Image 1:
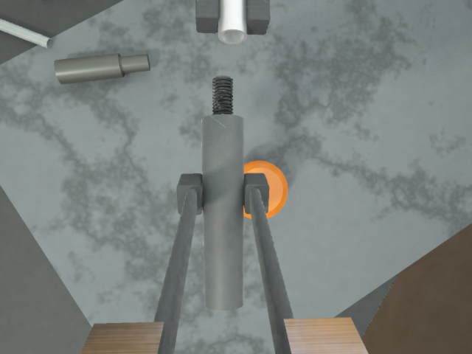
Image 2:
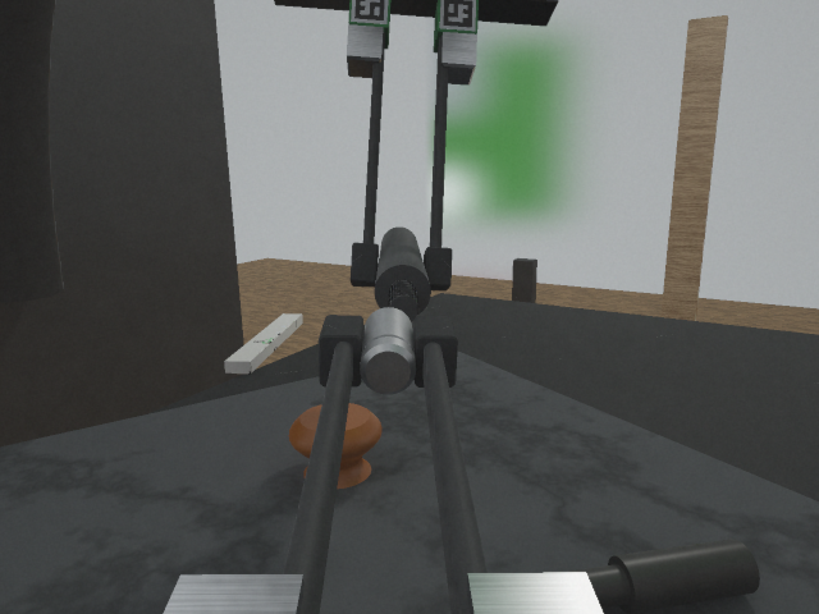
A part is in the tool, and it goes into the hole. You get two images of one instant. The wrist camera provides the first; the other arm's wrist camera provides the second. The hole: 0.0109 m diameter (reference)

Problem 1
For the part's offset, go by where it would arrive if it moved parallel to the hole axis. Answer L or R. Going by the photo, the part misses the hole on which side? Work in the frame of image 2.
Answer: R
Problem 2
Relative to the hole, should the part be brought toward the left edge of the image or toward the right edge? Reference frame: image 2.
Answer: It should be brought toward the left edge.
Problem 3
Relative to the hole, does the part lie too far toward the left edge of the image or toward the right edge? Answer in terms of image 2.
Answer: It lies too far toward the right edge.
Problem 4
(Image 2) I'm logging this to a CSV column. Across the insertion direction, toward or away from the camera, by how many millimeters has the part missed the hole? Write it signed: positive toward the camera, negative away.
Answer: -1.2
